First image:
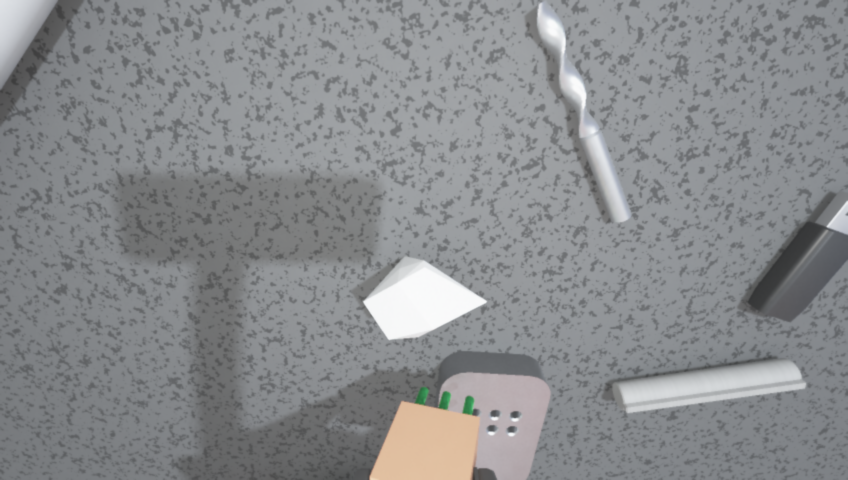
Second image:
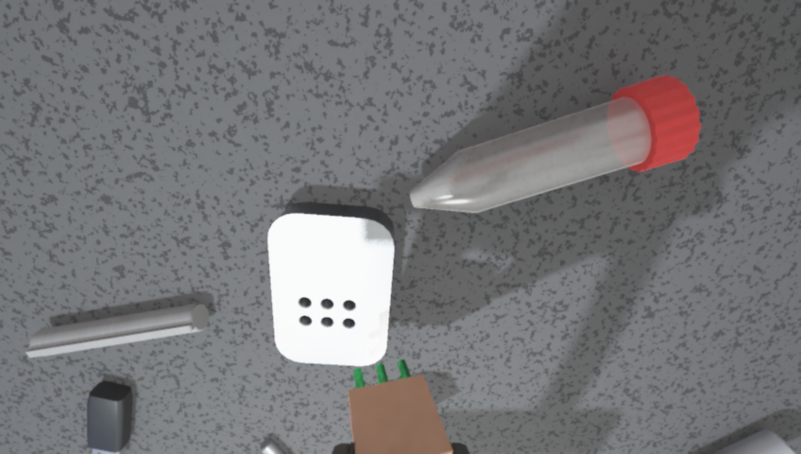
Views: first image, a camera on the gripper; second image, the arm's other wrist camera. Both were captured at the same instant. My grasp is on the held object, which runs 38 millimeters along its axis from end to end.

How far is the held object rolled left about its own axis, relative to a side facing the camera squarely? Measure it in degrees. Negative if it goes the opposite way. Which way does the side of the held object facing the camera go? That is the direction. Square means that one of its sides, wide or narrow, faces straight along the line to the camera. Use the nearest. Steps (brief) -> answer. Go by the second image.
Across its tip, its midline runs from [355, 380] to [404, 370]
Square to the camera, that would run from [355, 383] to [404, 367]
So it's rolled about 9° right
=> -9
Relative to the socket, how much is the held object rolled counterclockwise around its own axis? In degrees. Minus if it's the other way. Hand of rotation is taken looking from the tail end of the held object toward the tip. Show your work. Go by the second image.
Across its tip, its midline runs from [355, 380] to [404, 370]
Matched to the socket, that would run from [355, 378] to [404, 371]
So it's rolled about 4° counterclockwise
=> +4
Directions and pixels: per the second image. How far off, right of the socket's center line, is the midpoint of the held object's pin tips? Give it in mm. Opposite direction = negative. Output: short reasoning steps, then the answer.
Tip at [380, 374], socket at [327, 313]
Gap along the axis ≈ 9.7 mm
Pushed straight in, it lands at [381, 355]
Its miss has a component of 61.0 px right
Scale that way ≈ 2.66 px/mm
Offset = 61.0 / 2.66 = 22.9 mm
=> +22.9
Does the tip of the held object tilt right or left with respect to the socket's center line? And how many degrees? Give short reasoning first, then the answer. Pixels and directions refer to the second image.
Tip at [380, 374]
20 mm back along its center line: [392, 424]
If it were straight, that would be at [376, 424]
The difference has a component of 16.2 px right
At about 3.18 px/mm, that's 16.2 / 3.18 = 5.1 mm
Its tail end leans asin(5.1 / 20) = 15° that way, so its tip points left
=> 15° left
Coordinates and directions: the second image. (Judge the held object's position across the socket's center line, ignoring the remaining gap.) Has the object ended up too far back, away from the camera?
Yes
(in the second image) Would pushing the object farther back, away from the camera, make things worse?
Yes
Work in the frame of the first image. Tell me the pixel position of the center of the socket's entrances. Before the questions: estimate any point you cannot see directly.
[493, 422]
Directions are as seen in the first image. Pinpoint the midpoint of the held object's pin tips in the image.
[446, 403]
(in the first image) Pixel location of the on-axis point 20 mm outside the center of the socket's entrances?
[503, 471]
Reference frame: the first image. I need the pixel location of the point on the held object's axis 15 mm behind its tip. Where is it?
[436, 439]
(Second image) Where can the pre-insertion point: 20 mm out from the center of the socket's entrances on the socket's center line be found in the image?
[314, 352]
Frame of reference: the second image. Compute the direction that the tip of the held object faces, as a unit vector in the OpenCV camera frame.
[-0.26, -0.41, 0.88]
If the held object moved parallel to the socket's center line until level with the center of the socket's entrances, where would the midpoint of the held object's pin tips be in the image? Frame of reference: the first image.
[445, 383]
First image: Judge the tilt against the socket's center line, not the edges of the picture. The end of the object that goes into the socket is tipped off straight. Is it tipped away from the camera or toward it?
away
